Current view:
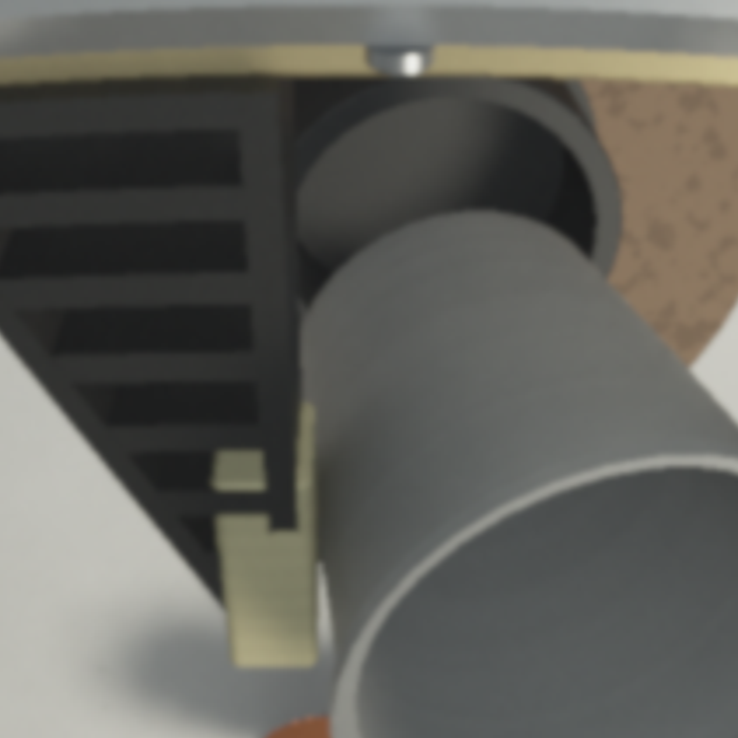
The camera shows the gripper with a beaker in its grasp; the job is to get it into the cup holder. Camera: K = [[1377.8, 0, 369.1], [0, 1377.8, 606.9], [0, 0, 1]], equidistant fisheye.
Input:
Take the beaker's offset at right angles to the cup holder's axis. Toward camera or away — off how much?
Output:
2.7 mm toward the camera.
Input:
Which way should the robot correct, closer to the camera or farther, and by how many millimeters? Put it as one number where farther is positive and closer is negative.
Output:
+2.7 mm
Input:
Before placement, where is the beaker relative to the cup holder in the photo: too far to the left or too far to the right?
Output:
It's too far to the left.
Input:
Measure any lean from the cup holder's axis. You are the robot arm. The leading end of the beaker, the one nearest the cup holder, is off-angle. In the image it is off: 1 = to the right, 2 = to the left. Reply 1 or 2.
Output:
2
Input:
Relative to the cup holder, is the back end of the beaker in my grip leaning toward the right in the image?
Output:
Yes
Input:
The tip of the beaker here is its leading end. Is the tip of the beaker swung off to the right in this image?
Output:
No.
